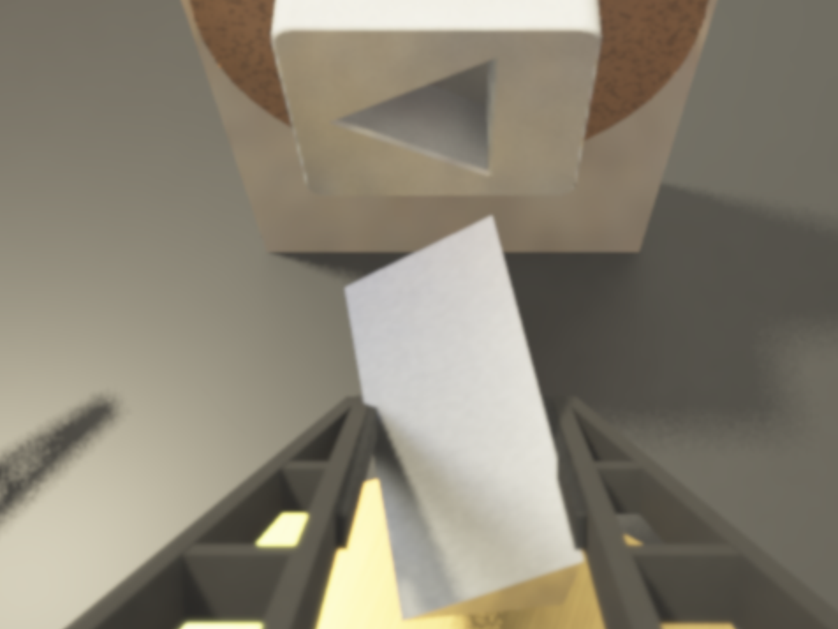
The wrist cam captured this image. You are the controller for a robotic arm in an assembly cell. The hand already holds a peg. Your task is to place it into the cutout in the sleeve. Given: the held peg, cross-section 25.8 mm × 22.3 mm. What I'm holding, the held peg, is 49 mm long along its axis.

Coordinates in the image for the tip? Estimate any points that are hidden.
[441, 269]
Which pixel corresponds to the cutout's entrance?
[438, 122]
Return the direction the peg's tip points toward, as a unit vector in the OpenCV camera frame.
[-0.20, -0.85, 0.48]
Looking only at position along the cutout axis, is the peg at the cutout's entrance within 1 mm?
no
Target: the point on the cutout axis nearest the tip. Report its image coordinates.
[436, 265]
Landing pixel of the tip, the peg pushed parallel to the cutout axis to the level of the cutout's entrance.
[443, 127]
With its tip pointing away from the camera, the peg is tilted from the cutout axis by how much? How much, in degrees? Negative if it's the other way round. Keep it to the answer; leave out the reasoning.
0
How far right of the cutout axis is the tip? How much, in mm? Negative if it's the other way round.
+0.8
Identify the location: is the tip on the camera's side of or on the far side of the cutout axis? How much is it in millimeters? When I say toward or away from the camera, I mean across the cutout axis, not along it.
1.2 mm to the far side
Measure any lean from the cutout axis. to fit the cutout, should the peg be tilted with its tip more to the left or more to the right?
right
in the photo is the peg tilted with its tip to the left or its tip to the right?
left
